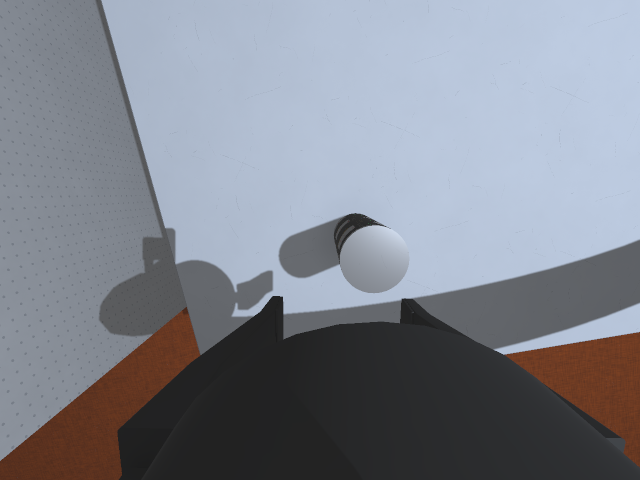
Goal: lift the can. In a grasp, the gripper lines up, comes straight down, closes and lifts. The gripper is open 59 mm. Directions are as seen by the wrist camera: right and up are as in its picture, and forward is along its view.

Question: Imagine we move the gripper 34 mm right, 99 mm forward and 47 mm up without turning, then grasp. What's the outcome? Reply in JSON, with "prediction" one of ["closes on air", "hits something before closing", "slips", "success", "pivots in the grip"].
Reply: {"prediction": "success"}
